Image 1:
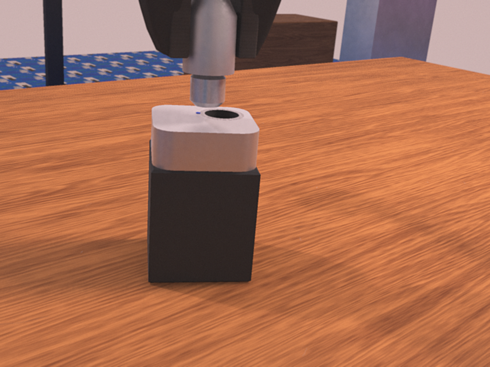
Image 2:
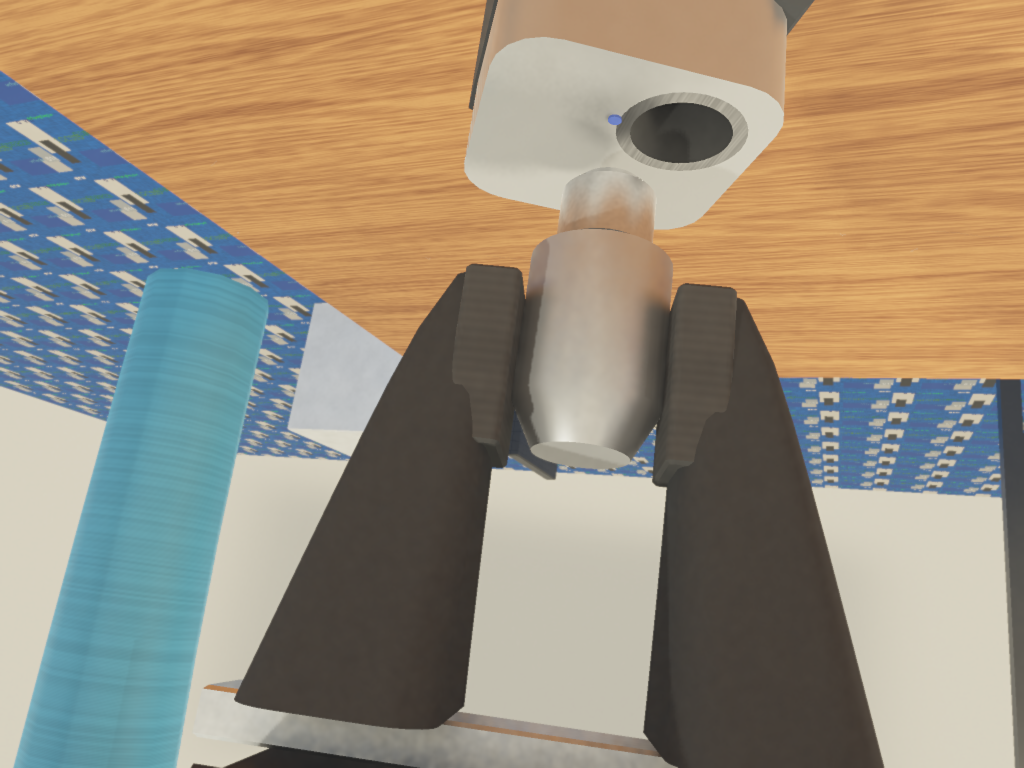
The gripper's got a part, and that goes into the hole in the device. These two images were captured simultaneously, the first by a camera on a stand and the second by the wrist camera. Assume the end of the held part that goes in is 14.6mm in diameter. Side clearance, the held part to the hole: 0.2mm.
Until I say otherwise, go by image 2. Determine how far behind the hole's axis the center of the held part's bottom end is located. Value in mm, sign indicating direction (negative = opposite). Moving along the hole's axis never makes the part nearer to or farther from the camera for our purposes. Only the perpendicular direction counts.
6
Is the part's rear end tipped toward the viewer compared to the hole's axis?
yes
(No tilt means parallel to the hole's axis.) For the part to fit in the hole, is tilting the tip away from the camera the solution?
No
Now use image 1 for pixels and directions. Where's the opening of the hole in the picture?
[221, 114]
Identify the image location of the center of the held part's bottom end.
[207, 105]
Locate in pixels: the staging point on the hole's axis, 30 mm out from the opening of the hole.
[226, 44]
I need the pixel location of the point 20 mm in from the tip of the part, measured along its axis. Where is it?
[208, 56]
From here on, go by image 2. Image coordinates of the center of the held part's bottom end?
[610, 186]
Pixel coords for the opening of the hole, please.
[680, 134]
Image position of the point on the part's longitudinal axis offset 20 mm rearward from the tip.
[597, 301]
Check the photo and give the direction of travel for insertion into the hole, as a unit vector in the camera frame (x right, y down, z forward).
[0.13, -0.95, 0.28]
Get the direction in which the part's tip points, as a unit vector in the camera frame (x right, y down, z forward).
[0.14, -0.94, 0.32]
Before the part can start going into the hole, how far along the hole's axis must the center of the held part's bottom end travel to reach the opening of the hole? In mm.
6 mm
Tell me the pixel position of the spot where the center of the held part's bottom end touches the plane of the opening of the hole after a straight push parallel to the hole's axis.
[613, 154]
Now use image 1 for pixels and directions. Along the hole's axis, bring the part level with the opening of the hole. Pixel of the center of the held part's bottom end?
[206, 118]
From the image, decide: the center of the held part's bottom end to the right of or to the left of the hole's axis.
left
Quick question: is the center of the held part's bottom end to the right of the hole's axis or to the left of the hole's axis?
left
